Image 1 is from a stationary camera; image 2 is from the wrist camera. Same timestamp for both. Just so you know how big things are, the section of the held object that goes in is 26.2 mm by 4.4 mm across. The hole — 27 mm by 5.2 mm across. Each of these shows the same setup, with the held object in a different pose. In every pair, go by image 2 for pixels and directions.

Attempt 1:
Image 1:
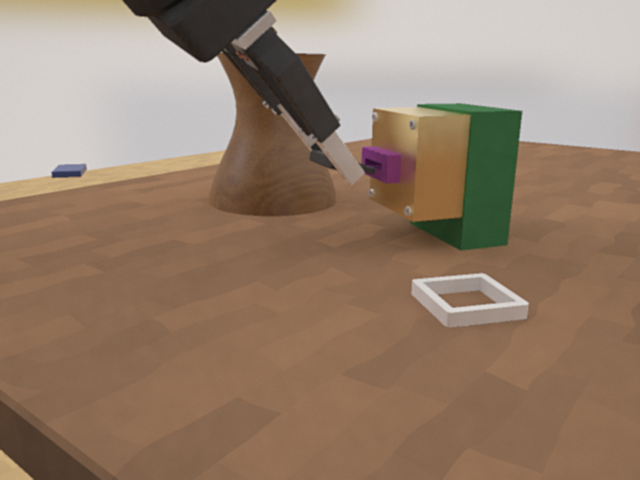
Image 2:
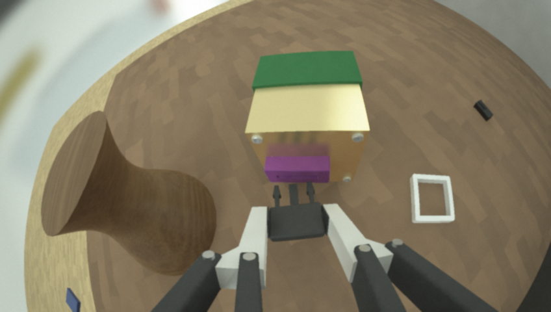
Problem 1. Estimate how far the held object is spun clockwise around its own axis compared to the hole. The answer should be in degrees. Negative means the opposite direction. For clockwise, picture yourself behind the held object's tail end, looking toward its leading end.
+2
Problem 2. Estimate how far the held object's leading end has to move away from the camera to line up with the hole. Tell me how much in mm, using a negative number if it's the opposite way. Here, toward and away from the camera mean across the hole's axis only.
-3.0
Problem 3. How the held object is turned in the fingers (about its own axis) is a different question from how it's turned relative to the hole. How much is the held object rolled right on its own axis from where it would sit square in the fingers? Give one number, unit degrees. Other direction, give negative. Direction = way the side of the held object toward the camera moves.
-8
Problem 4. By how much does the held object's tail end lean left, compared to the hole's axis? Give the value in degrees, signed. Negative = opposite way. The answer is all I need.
-8

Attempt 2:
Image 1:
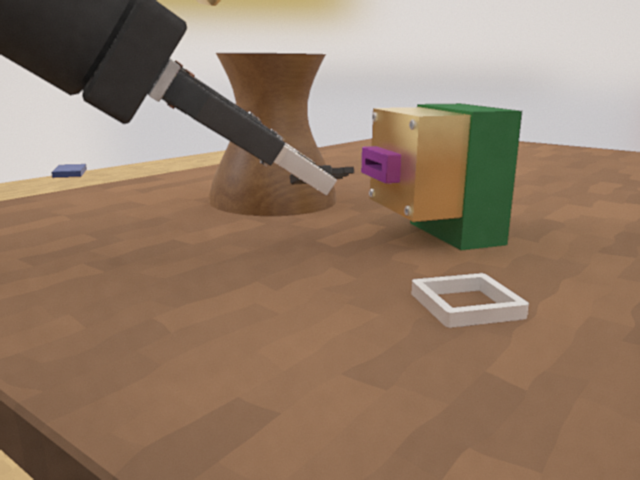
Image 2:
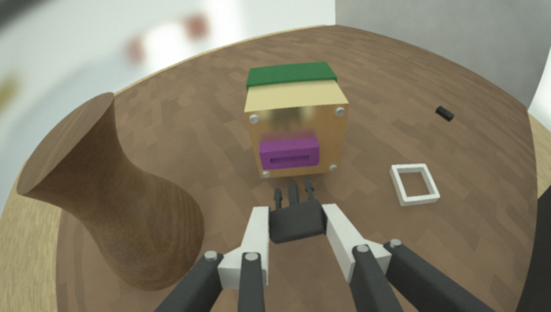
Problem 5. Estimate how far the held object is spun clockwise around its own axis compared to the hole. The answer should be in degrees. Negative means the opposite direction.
-20
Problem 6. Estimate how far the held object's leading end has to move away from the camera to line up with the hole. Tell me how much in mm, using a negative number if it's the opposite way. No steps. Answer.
-4.7
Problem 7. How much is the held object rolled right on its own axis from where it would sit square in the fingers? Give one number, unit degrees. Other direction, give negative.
-26
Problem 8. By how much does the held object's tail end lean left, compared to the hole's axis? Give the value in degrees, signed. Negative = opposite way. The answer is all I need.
0
